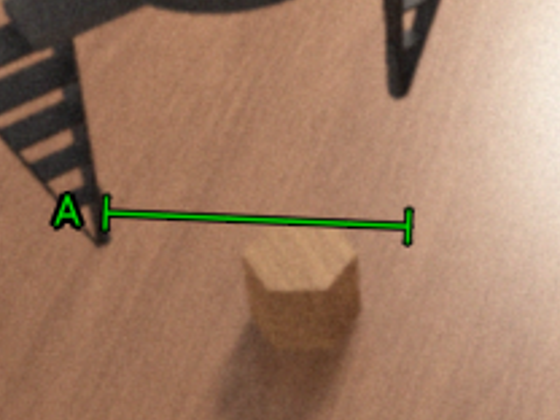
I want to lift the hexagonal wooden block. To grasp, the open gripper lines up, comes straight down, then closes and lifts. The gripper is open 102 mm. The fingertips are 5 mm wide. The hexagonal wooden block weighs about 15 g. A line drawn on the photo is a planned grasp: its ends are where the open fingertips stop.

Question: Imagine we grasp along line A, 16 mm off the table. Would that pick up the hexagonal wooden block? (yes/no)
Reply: no
